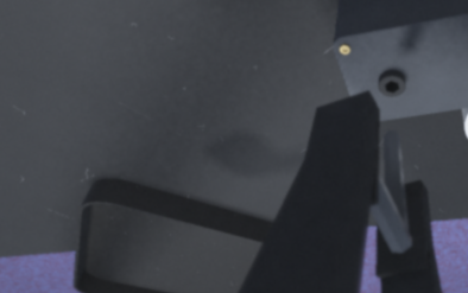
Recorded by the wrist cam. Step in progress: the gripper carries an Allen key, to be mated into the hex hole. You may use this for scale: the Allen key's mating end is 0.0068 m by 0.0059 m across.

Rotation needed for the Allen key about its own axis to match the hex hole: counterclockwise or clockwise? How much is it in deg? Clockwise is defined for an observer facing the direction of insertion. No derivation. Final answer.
clockwise, 11°
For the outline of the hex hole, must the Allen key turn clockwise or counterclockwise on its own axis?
clockwise
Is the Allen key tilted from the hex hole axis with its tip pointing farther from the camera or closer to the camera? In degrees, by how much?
farther, 22°
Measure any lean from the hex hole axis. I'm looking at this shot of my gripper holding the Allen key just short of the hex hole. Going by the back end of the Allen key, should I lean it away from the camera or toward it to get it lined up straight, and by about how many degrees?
Away from the camera, 22°
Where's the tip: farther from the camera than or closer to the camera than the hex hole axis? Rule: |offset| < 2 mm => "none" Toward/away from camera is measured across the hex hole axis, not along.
closer
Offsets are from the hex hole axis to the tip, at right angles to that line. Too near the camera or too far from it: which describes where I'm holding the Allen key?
Too near the camera.
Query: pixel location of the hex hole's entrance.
(392, 87)
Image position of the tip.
(391, 136)
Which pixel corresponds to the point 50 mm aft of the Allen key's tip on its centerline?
(395, 202)
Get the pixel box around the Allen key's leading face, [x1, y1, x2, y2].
[385, 130, 398, 142]
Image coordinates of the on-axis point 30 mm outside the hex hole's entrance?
(392, 132)
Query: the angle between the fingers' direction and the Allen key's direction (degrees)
22°
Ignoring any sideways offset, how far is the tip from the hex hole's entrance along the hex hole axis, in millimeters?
37.7 mm
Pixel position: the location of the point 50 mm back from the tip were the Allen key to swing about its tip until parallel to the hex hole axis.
(393, 243)
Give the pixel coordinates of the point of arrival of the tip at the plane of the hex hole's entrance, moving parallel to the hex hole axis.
(390, 77)
